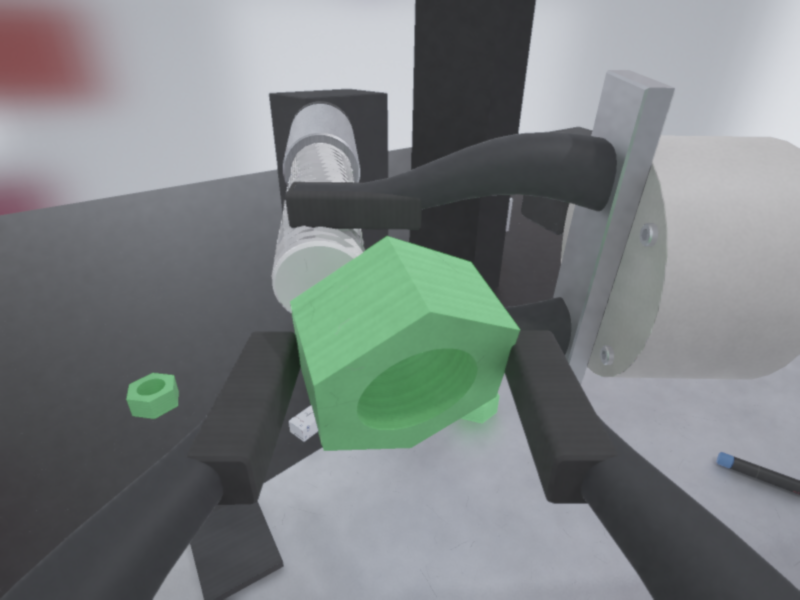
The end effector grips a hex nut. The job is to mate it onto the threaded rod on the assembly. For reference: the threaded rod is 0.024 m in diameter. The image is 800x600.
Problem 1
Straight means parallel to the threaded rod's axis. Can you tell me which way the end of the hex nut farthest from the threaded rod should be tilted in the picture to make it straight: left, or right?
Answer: Left
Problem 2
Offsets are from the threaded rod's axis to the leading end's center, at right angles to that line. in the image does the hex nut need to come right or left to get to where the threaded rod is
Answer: left
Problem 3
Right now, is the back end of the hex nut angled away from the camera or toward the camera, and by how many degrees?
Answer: Away from the camera, 11 degrees
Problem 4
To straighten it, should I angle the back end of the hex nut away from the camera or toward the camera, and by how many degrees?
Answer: Toward the camera, 11 degrees
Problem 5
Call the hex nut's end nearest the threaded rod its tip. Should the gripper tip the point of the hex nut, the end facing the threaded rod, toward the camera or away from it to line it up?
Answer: Away from it
